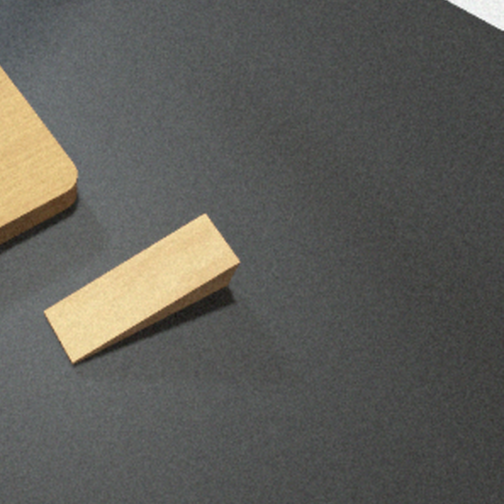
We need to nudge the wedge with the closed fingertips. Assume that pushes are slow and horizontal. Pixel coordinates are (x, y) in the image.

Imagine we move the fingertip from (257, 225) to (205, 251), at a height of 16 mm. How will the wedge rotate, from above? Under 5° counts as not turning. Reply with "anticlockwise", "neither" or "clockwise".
neither
